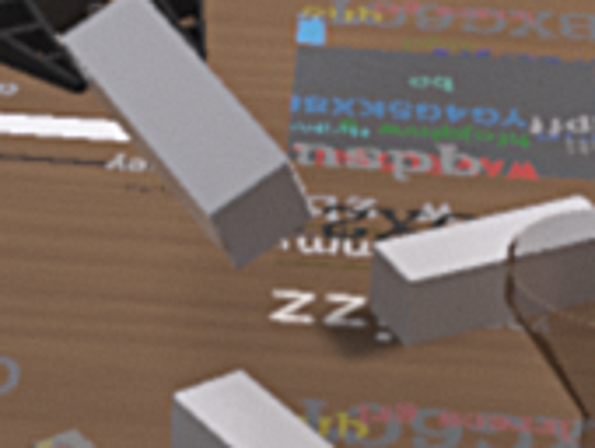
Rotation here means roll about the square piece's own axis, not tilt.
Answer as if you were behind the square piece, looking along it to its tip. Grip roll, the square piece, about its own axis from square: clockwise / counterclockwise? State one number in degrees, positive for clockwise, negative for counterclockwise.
28
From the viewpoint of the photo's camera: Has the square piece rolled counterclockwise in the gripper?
Yes
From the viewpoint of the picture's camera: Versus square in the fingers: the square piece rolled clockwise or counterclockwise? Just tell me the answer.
Counterclockwise
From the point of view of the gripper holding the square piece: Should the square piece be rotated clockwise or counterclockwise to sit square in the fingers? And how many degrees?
Counterclockwise, 28°
